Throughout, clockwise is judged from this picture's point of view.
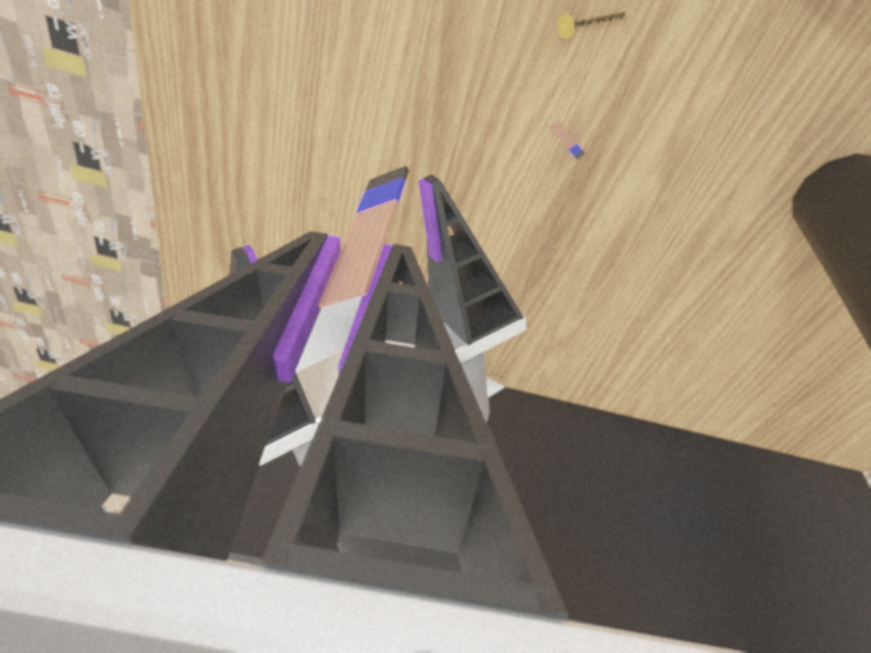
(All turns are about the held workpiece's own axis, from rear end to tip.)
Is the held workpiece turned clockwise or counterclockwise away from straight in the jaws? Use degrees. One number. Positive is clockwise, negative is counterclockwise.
-31
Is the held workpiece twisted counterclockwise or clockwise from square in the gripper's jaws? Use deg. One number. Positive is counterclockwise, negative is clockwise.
31
